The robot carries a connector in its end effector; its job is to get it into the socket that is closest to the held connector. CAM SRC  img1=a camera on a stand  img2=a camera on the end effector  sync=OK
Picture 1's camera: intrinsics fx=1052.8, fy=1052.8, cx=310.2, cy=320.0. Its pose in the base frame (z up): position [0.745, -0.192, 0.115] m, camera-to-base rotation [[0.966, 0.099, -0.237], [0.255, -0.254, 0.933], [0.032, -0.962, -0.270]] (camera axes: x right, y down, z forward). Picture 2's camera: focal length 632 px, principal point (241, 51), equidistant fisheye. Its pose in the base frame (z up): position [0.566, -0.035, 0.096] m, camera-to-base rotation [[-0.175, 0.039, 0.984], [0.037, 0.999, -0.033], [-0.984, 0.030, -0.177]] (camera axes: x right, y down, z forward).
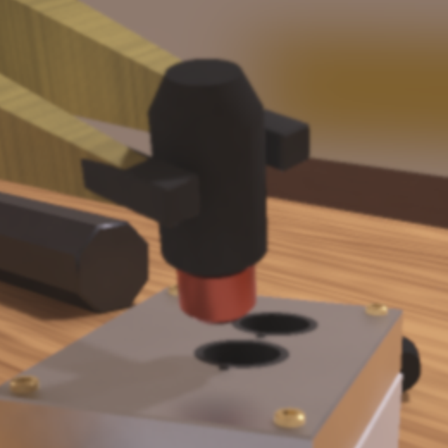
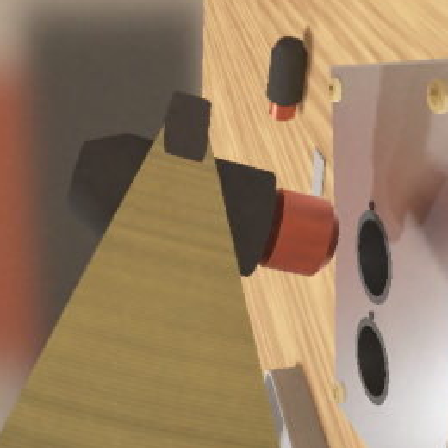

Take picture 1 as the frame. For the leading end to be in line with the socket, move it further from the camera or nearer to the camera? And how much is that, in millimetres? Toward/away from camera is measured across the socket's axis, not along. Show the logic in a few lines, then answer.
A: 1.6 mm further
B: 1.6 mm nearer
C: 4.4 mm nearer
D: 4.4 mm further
Picture 1: leading end at (218, 310), socket at (241, 353)
Picture 2: leading end at (328, 240), socket at (372, 257)
Let g be the gap along the axis, d the offset away from picture 1's camera, and s the offset to the right in picture 1
s ≈ -4.7 mm
In picture 1 it looks 8.4 mm out along the axis: 0.95 g + 0.3 d = 8.4
In picture 2 it looks -4.4 mm across the axis (down is positive): 1.0 d + 0.01 s = -4.4
Solving: g = 10.2 mm, d = -4.4 mm
Answer: D

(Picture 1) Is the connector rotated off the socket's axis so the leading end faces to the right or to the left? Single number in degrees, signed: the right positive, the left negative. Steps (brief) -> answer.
Leading end at (218, 310)
30 mm back along its center line: (209, 170)
If it were straight, that would be at (219, 156)
The difference has a component of 9.1 px to the left
At about 5.44 px/mm, that's 9.1 / 5.44 = 1.7 mm
Its back end leans asin(1.7 / 30) = 3° that way, so its leading end points to the right
Answer: 3

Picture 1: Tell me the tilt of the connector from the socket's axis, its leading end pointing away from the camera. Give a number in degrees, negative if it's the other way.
18

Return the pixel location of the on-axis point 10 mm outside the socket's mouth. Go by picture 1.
(242, 305)

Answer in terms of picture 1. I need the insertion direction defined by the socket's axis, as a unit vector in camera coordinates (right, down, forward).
[-0.03, 0.96, 0.27]

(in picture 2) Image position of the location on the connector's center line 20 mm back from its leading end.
(227, 216)

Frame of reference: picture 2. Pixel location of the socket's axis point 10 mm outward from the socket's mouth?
(325, 263)

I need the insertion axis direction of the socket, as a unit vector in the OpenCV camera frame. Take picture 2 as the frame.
[0.98, -0.03, 0.18]

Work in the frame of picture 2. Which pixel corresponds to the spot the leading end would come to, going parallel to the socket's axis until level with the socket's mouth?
(378, 234)

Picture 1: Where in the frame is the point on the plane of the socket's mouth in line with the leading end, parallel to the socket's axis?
(218, 359)
